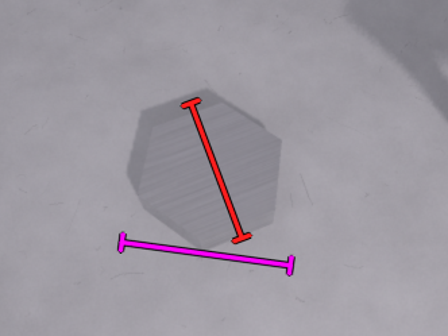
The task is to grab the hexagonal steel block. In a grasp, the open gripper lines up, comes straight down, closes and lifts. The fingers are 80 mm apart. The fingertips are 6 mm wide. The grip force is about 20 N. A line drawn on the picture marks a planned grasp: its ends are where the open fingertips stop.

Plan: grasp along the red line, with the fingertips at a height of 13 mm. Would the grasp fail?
No.
